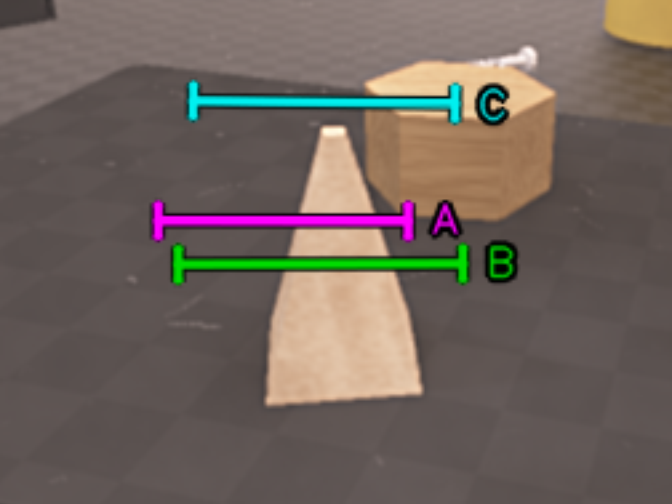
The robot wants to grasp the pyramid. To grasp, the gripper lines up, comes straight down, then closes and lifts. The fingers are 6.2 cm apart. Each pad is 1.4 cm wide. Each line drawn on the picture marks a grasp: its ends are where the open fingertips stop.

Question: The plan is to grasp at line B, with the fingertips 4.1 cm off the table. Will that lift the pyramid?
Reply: No.
